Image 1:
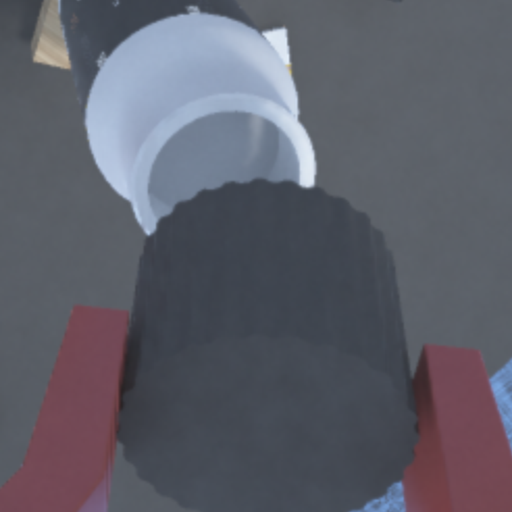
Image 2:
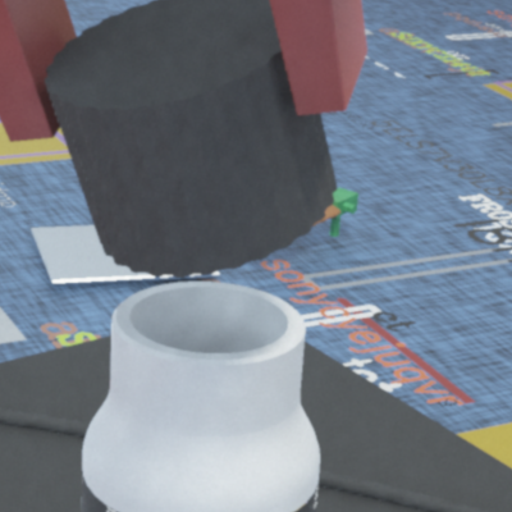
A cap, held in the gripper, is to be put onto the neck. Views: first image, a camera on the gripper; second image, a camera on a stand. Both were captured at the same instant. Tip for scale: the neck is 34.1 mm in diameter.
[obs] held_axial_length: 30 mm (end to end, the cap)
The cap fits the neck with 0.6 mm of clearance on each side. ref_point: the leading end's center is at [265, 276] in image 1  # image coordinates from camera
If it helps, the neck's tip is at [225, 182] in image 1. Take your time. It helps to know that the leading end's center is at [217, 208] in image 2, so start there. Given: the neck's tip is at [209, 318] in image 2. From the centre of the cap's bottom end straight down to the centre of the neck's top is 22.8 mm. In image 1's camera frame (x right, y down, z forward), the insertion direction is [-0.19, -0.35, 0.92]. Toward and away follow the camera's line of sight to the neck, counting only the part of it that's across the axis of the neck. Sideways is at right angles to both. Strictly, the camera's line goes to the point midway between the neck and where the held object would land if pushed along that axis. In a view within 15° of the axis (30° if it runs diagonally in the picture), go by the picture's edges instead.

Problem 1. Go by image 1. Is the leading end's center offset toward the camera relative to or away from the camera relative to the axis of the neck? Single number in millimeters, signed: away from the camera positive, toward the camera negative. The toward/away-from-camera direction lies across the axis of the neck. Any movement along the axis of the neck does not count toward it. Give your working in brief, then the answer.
Image 1: leading end at [265, 276], neck at [225, 182]
Image 2: leading end at [217, 208], neck at [209, 318]
Let g be the gap along the axis, d the offset away from image 1's camera, and s the offset to the right in image 1
s ≈ -0.8 mm
In image 1 it looks 16.3 mm out along the axis: 0.52 g + 0.86 d = 16.3
In image 2 it looks 18.5 mm out along the axis: 0.91 g - 0.41 d + 0.1 s = 18.5
Solving: g = 22.8 mm, d = 5.2 mm
Answer: 5.2

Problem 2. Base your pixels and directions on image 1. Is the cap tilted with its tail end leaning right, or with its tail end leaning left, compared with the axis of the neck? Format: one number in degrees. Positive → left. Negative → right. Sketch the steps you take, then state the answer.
Leading end at [265, 276]
20 mm back along its center line: [265, 378]
If it were straight, that would be at [303, 355]
The difference has a component of 44.5 px left
At about 7.03 px/mm, that's 44.5 / 7.03 = 6.3 mm
Its tail end leans asin(6.3 / 20) = 18° that way, so its leading end points right
Answer: 18

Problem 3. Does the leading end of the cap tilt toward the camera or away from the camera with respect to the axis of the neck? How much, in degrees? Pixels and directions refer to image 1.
Toward, 5°

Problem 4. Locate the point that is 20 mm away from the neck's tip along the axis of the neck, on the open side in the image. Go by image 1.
[253, 240]

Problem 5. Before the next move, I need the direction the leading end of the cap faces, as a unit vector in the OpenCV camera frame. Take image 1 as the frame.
[0.07, -0.54, 0.84]

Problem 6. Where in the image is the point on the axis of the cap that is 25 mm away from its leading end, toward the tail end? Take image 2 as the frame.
[179, 73]

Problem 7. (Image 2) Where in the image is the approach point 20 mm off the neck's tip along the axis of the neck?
[215, 212]

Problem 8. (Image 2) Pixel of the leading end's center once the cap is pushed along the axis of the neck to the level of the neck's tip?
[211, 331]

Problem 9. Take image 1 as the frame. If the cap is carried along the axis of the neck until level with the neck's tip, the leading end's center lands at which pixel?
[232, 206]
